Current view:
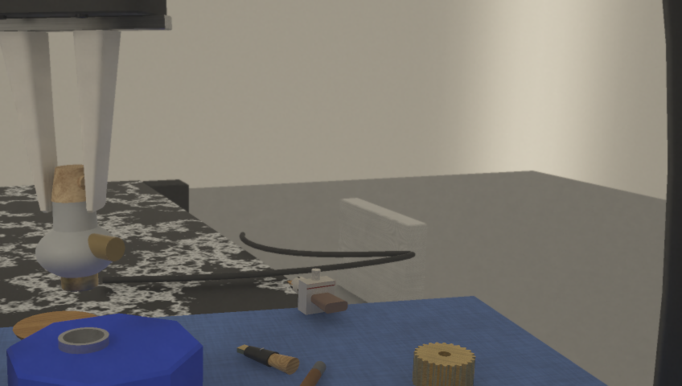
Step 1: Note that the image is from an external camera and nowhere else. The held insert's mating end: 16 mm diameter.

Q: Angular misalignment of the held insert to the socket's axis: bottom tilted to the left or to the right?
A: Right

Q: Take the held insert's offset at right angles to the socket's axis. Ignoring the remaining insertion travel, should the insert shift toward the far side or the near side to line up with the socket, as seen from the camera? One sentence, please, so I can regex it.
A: It should shift toward the far side.

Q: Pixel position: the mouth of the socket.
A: x=83, y=336

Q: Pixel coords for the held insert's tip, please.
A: x=80, y=286

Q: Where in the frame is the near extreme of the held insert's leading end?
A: x=80, y=291

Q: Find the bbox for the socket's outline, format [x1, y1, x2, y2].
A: [62, 328, 104, 343]

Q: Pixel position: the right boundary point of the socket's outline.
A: x=104, y=334

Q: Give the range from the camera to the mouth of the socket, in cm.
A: 37.5 cm

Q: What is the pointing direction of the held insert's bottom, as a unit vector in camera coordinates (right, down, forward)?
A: [0.01, 0.98, 0.18]

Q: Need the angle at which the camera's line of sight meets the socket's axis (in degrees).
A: 69

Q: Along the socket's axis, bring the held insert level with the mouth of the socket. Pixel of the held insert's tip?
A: x=81, y=337
